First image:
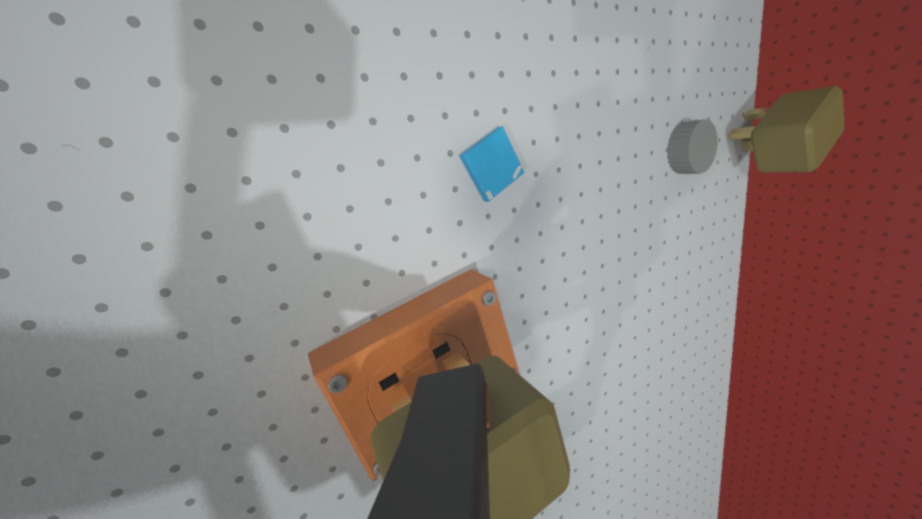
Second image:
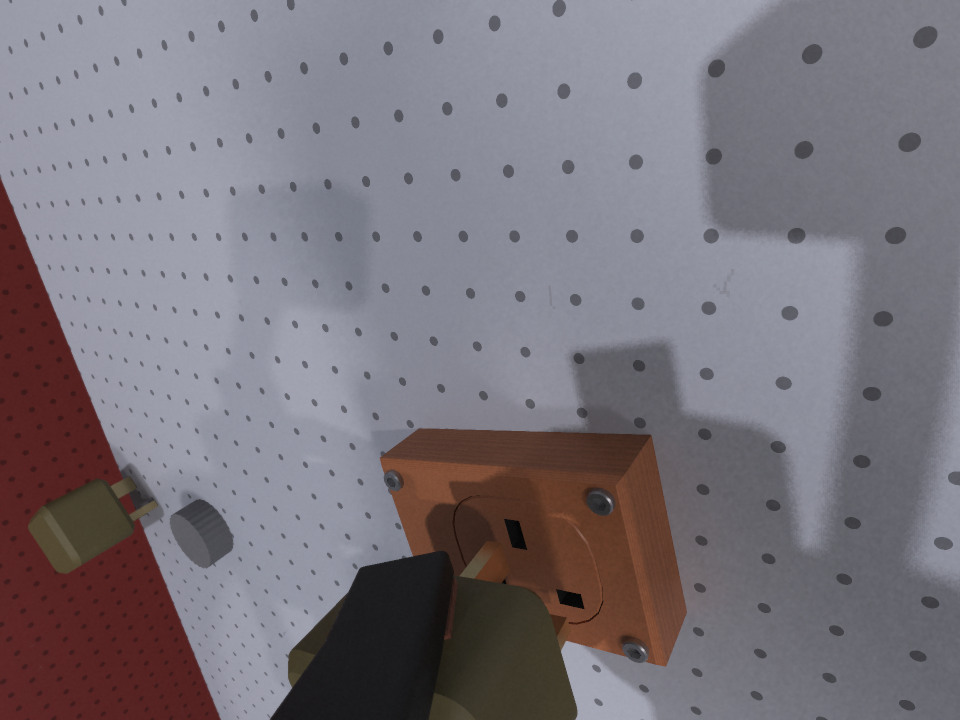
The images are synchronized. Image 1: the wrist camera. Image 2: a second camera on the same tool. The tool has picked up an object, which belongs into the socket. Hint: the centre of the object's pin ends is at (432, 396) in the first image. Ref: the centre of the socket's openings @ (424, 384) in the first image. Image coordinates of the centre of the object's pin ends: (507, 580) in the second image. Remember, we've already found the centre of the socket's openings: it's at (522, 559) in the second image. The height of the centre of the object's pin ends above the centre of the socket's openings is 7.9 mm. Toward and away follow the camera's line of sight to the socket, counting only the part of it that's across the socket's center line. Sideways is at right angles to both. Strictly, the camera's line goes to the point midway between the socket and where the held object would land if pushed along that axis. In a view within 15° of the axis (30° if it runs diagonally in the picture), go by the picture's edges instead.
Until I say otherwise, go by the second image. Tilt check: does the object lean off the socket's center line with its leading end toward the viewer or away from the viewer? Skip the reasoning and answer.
away
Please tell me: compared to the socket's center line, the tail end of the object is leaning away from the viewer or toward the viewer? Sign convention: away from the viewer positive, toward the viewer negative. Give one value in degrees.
-1.7
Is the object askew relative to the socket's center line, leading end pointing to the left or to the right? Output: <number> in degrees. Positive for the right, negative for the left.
-2.4
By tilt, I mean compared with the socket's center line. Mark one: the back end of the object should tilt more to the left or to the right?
left
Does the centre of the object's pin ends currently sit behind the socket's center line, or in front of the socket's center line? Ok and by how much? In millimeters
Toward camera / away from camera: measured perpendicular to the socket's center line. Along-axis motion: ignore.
0 mm
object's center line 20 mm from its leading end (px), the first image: (455, 430)
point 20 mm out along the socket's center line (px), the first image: (447, 414)
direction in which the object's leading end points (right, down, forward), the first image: [-0.46, -0.20, 0.87]
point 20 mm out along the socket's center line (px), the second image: (479, 615)
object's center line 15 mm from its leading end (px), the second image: (476, 626)
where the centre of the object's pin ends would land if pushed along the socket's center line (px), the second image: (523, 559)
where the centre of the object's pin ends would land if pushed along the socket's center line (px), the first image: (424, 385)
